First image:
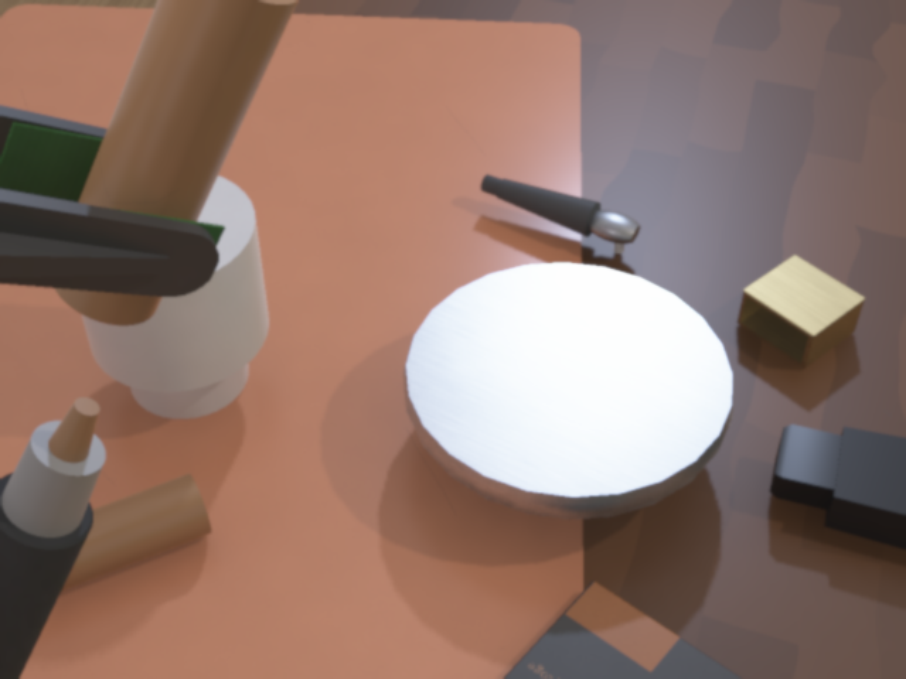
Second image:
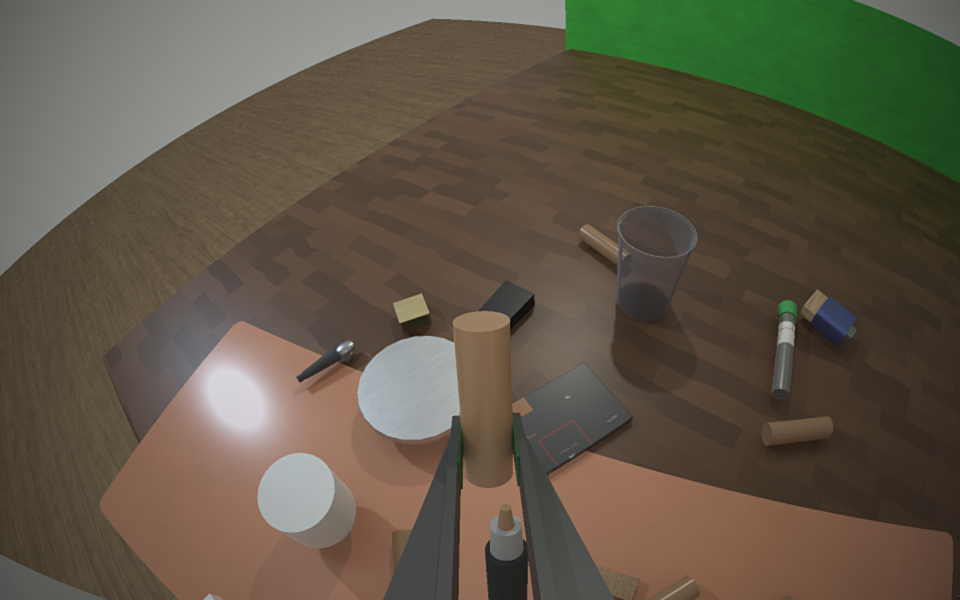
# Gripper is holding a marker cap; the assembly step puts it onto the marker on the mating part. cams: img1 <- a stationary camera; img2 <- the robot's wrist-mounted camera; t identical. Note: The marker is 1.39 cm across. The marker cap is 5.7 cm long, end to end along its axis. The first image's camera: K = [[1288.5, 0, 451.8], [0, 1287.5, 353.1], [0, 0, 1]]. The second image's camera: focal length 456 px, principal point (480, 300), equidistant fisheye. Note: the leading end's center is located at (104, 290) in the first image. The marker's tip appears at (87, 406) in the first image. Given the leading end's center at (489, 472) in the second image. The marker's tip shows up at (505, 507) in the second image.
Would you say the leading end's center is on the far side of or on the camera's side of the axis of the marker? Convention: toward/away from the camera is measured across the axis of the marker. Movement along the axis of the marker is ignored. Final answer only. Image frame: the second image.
Camera's side
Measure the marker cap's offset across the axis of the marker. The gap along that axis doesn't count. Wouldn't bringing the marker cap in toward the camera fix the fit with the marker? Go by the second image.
No
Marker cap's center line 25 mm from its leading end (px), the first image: (159, 162)
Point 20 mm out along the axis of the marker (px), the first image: (127, 315)
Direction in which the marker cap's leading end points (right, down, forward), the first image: [-0.46, 0.72, 0.52]
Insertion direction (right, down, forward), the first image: [-0.46, 0.72, 0.52]
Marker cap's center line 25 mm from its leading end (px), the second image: (486, 414)
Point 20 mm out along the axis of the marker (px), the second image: (504, 468)
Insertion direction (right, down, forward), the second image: [0.05, 0.95, 0.32]
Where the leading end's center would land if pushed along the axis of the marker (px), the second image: (491, 512)
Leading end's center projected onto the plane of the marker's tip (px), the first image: (65, 381)
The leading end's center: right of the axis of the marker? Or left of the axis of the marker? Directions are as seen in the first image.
Left
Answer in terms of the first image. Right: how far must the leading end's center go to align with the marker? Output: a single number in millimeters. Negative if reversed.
4.6
